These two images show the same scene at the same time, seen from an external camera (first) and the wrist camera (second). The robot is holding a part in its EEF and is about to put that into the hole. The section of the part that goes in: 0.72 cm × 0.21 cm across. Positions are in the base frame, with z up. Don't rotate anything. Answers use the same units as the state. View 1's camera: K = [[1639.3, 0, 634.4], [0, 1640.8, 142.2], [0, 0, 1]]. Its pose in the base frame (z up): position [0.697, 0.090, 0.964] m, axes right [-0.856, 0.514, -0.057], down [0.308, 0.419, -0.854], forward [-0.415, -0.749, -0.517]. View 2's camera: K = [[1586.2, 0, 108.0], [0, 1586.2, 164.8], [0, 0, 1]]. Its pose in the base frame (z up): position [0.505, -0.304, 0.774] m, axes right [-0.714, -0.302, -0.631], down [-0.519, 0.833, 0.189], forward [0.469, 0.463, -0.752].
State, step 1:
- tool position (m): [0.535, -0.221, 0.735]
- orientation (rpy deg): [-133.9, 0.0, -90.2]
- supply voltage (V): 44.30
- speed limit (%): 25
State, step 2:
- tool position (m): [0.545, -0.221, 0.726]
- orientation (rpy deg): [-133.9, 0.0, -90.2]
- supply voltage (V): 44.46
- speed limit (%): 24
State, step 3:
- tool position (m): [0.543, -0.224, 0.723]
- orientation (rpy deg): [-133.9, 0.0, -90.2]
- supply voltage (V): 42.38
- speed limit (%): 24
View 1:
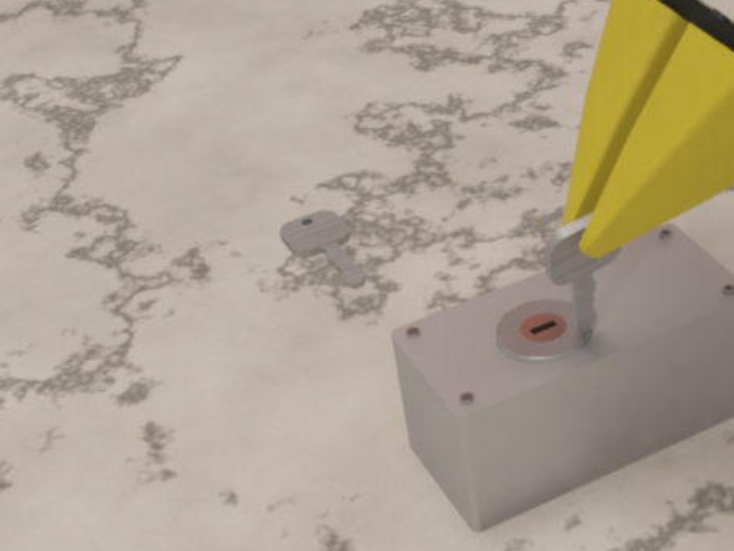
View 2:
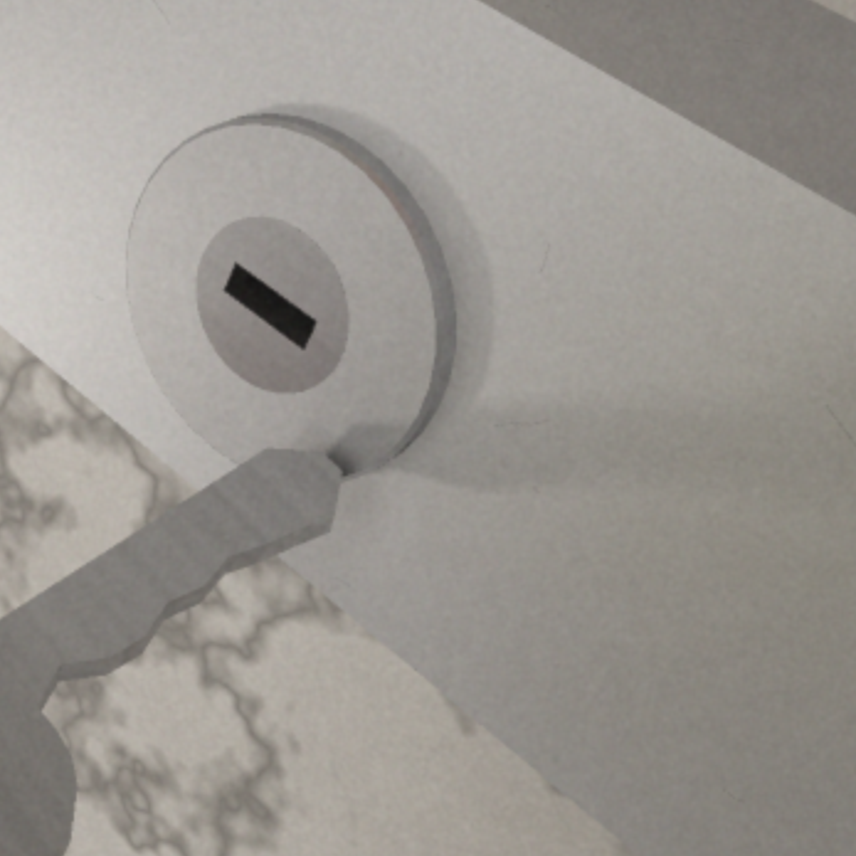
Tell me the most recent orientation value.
[-133.9, 0.0, -90.2]
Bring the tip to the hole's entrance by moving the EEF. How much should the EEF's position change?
[0.010, -0.008, -0.001]
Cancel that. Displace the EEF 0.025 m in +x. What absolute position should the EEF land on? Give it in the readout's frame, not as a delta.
[0.568, -0.224, 0.723]
